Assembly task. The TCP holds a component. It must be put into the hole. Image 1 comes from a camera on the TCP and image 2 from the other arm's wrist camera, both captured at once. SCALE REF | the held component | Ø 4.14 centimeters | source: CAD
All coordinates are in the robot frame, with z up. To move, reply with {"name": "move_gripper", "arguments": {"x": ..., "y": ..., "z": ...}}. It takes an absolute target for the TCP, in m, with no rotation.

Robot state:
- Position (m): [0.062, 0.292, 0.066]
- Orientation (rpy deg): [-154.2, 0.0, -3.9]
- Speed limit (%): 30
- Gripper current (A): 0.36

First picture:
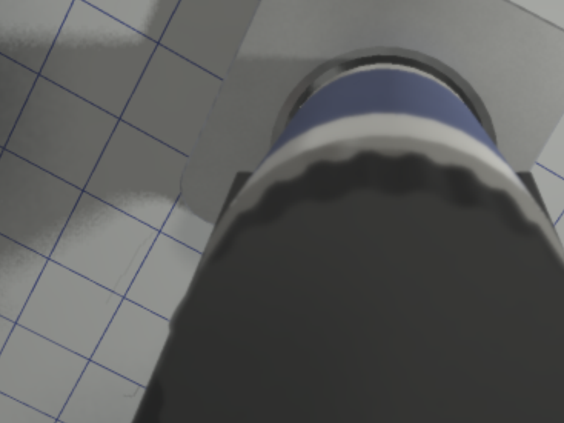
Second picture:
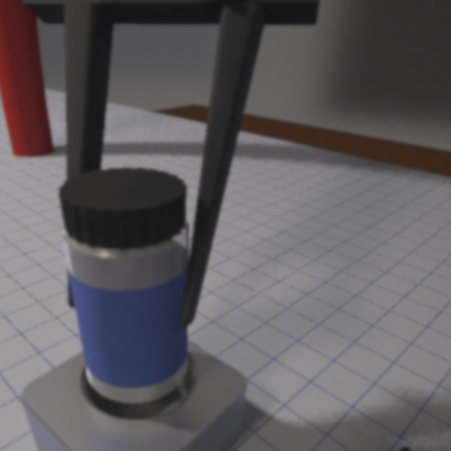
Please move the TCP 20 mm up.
{"name": "move_gripper", "arguments": {"x": 0.062, "y": 0.292, "z": 0.086}}
